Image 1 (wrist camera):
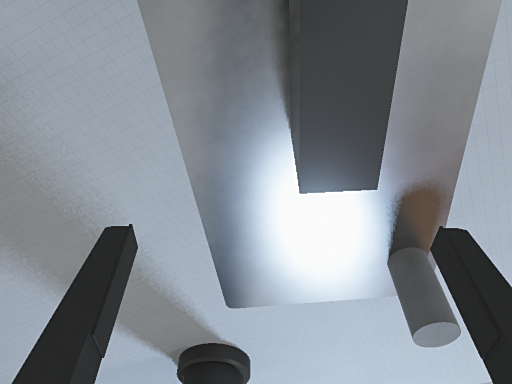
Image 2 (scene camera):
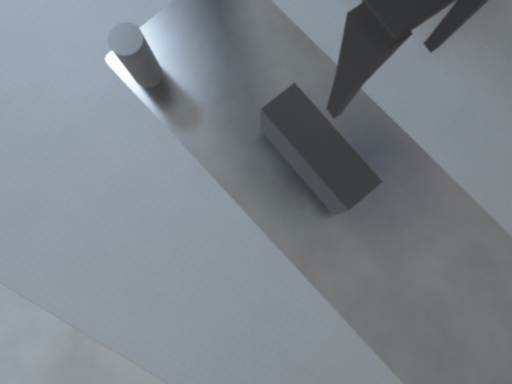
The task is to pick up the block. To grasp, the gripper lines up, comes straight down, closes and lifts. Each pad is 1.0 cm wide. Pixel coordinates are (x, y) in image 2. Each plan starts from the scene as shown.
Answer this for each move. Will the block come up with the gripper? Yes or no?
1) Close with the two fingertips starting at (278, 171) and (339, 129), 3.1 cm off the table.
Yes
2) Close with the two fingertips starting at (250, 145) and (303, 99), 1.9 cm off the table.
Yes
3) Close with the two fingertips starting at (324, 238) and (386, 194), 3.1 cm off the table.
No
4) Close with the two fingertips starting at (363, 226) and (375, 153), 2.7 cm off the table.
No
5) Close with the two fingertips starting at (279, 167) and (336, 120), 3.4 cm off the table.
Yes
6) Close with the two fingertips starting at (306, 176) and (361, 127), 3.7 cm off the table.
Yes
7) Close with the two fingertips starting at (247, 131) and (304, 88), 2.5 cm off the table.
Yes
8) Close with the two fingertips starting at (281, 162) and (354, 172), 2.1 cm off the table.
No
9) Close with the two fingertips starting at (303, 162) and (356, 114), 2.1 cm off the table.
No
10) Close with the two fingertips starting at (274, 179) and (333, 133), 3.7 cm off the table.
Yes
